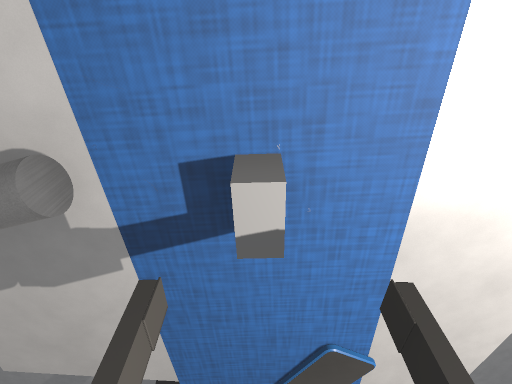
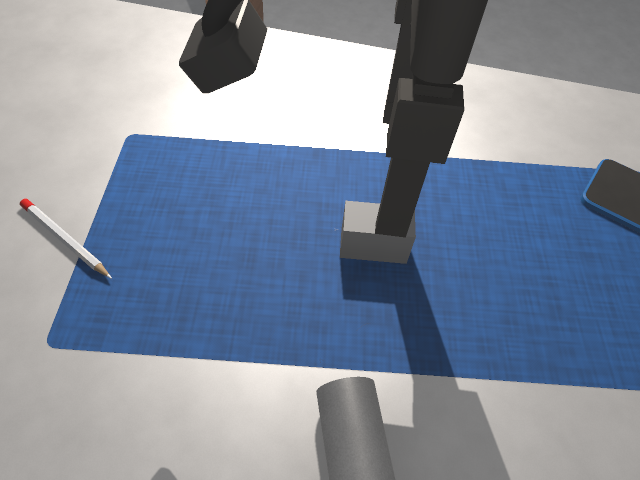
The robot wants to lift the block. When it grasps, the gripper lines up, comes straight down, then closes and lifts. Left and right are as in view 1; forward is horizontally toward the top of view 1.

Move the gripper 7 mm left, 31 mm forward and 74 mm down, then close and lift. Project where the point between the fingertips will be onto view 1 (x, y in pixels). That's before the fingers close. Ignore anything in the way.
(258, 164)

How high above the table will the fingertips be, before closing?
14 mm

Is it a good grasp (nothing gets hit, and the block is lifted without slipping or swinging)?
Yes.

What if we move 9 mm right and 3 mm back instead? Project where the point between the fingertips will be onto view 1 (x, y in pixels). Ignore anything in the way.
(293, 297)

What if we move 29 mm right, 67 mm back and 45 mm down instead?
(308, 303)

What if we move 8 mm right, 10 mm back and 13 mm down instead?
(288, 285)
